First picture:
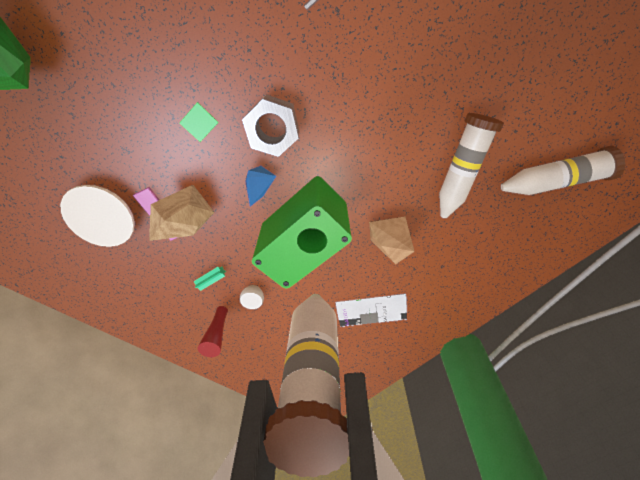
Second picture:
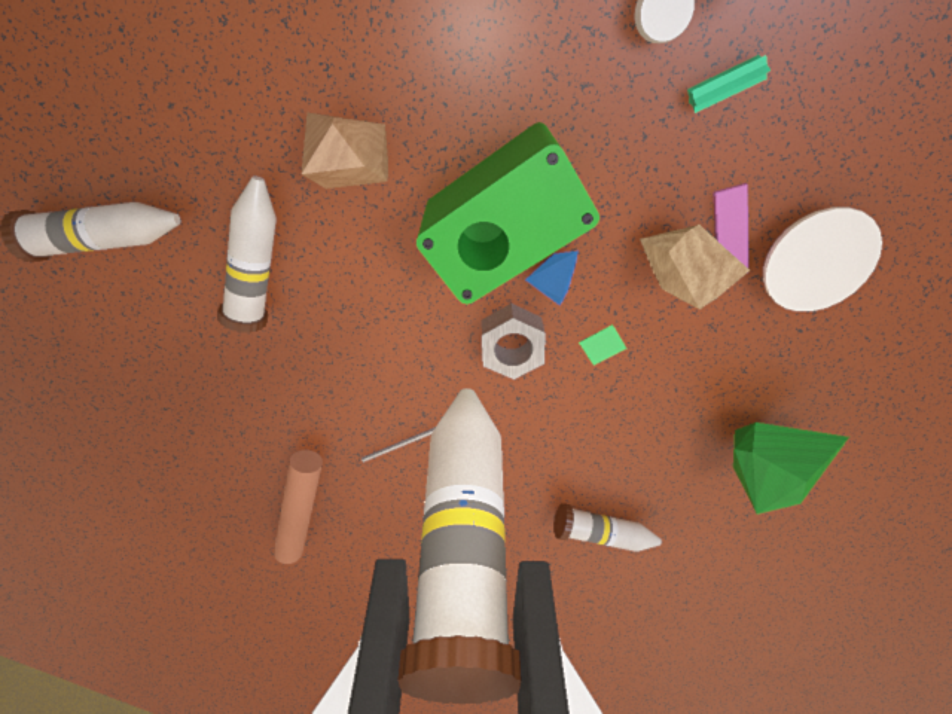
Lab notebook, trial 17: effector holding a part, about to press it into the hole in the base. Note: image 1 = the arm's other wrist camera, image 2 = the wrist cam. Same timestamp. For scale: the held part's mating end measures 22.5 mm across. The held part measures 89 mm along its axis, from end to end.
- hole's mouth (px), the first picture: [312, 241]
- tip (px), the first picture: [315, 298]
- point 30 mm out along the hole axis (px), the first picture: [311, 263]
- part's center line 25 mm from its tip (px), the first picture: [314, 325]
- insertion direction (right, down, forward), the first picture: [0.00, -0.54, 0.84]
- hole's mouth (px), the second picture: [483, 246]
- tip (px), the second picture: [467, 394]
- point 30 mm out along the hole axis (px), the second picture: [484, 272]
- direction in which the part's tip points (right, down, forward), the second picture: [0.01, -0.68, 0.73]
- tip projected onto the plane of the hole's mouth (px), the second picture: [469, 284]
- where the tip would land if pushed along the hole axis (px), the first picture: [316, 218]

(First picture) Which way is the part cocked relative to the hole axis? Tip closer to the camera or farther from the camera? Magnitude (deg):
10° farther

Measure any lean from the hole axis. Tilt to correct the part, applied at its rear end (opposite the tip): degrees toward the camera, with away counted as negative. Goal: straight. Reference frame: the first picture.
-10°

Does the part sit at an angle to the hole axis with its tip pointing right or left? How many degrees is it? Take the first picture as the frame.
1° right

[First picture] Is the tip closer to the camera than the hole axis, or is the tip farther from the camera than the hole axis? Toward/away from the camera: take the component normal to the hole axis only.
closer

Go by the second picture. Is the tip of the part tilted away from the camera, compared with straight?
No

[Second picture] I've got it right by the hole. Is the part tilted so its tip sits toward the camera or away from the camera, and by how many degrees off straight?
Tip toward the camera, 10°

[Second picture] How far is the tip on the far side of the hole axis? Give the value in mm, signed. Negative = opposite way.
+20

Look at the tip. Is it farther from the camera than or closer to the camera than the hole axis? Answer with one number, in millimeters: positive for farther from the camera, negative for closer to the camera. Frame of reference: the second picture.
+20
